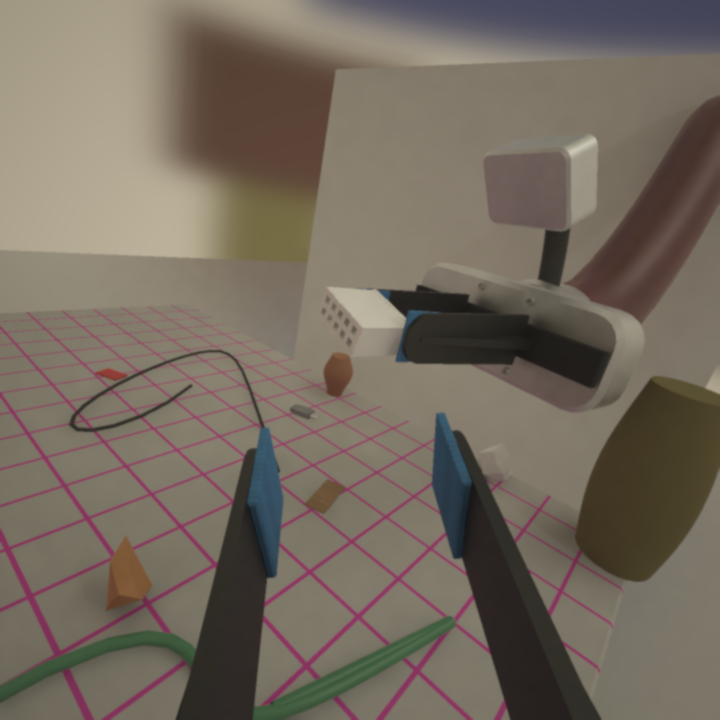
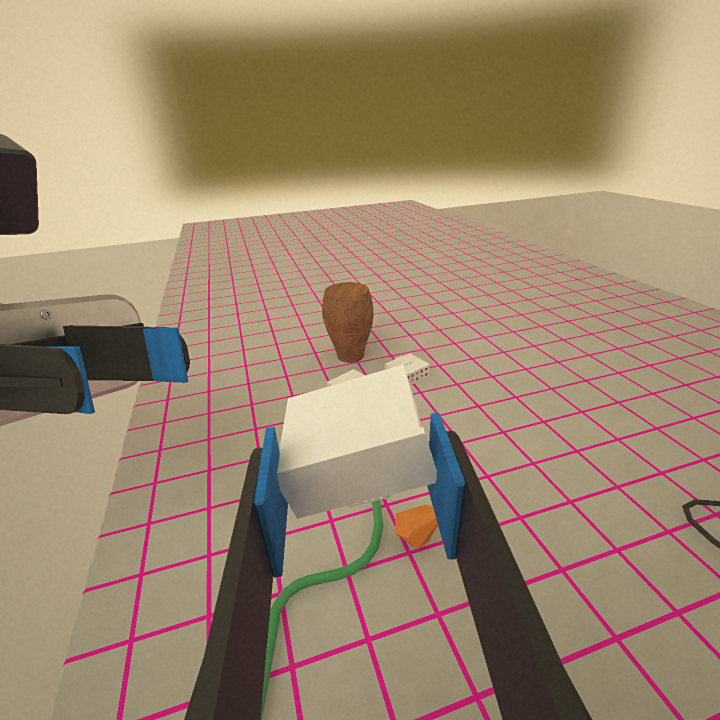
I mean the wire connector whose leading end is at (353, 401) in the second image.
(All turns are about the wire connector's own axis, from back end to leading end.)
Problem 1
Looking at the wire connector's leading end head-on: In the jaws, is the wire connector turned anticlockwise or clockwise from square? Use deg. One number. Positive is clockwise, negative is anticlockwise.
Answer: 15.0
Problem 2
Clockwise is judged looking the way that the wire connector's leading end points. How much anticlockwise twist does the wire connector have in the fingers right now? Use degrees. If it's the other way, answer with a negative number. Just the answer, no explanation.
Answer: 15.0
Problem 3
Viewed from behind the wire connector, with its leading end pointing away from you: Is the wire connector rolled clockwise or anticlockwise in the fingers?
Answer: Anticlockwise
